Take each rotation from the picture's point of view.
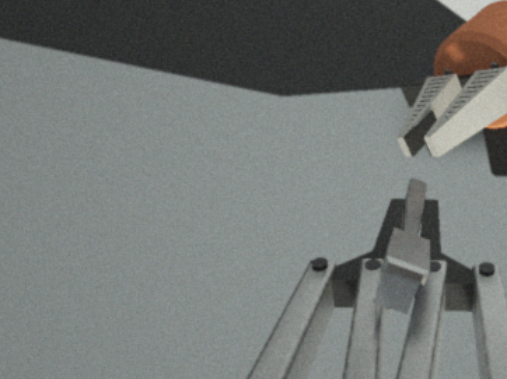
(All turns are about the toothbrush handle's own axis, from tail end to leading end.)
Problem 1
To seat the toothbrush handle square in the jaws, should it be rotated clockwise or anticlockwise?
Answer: anticlockwise
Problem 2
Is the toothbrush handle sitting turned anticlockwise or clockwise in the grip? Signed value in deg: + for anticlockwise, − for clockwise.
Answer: -20
